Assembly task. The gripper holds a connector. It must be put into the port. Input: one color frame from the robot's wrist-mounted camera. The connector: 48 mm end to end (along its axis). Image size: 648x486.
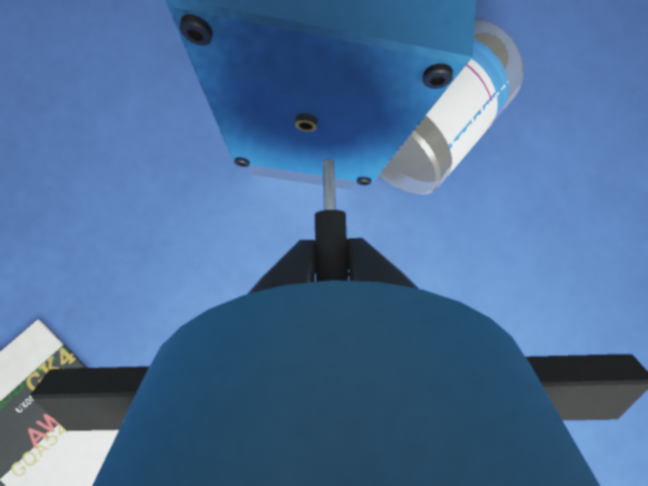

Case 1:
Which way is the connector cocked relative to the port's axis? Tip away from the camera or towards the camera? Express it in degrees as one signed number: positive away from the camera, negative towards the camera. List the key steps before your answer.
Tip at (328, 160)
30 mm back along its center line: (331, 251)
If it were straight, that would be at (317, 251)
The difference has a component of 0.7 px towards the camera
At about 0.47 px/mm, that's 0.7 / 0.47 = 1.5 mm
Its tail end leans asin(1.5 / 30) = 3° that way, so its tip points away from the camera
Final answer: 3
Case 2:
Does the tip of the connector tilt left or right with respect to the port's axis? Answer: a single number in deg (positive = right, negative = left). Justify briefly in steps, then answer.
Tip at (328, 160)
30 mm back along its center line: (331, 251)
If it were straight, that would be at (317, 251)
The difference has a component of 13.8 px right
At about 3.24 px/mm, that's 13.8 / 3.24 = 4.3 mm
Its tail end leans asin(4.3 / 30) = 8° that way, so its tip points left
Final answer: -8
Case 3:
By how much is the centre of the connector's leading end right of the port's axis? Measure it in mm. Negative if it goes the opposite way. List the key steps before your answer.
Tip at (328, 160), port at (305, 126)
Gap along the axis ≈ 10.0 mm
Pushed straight in, it lands at (331, 131)
Its miss has a component of 26.4 px right
Scale that way ≈ 3.07 px/mm
Offset = 26.4 / 3.07 = 8.6 mm
Final answer: 8.6
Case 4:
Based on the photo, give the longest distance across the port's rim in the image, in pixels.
14 px
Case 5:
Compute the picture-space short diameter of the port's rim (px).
7 px
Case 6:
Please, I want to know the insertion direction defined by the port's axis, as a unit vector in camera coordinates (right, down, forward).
[0.12, -0.98, 0.16]
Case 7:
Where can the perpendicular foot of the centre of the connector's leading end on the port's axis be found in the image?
(301, 155)
